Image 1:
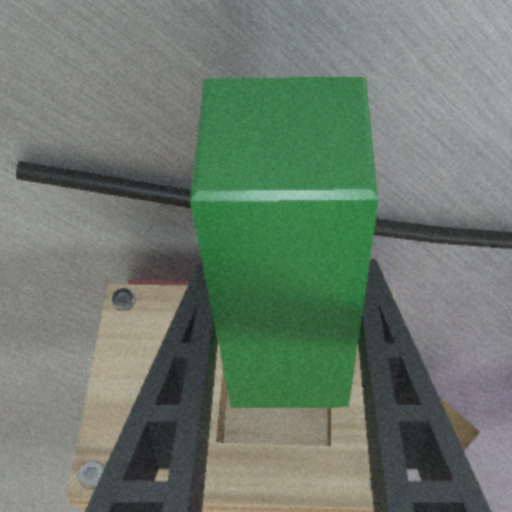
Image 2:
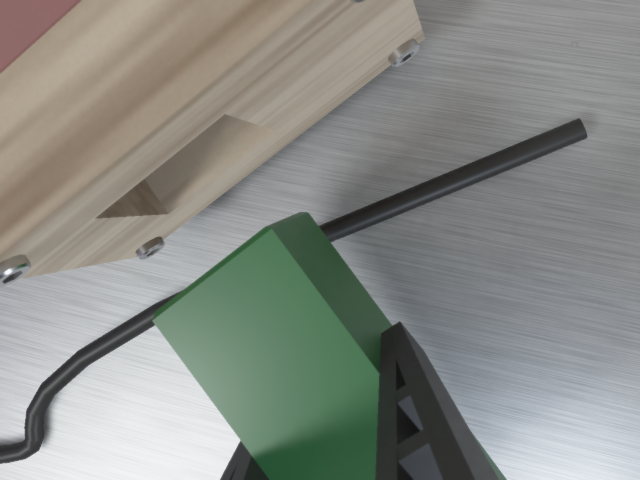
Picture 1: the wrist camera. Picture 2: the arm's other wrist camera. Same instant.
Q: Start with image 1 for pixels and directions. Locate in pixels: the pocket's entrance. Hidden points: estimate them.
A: [275, 390]

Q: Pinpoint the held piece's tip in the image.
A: [289, 357]

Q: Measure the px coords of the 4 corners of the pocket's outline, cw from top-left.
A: [225, 339], [330, 342], [330, 446], [215, 442]

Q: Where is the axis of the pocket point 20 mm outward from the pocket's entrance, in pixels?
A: [274, 358]

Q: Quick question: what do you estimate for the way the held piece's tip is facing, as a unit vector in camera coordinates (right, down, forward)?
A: [0.01, 0.57, 0.82]

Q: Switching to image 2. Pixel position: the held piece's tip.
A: [233, 258]

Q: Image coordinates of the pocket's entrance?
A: [192, 170]

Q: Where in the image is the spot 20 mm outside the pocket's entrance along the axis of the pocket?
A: [253, 259]

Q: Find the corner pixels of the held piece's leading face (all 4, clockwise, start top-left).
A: [155, 311], [265, 226], [300, 211], [207, 282]

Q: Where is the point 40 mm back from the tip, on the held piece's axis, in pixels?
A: [361, 431]

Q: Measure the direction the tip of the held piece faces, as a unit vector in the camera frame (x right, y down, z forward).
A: [-0.60, -0.80, 0.01]

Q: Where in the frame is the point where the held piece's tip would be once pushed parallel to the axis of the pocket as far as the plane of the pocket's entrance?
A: [181, 182]

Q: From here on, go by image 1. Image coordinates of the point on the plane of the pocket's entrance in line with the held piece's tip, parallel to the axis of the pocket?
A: [289, 385]

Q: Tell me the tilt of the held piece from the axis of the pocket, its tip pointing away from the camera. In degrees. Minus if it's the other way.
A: -4

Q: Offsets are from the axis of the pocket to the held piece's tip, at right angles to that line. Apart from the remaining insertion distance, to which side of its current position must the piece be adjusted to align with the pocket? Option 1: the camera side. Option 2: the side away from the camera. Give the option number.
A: 1

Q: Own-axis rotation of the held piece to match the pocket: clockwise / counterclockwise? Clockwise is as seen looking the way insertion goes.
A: clockwise

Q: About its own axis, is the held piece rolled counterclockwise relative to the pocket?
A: yes

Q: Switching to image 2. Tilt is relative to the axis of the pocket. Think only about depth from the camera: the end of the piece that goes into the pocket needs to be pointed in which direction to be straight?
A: Away from the camera

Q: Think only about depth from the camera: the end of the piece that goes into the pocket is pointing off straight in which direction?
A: Toward the camera

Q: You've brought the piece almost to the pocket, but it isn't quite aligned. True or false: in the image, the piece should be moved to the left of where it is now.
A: False

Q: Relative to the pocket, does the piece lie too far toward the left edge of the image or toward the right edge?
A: It lies too far toward the left edge.
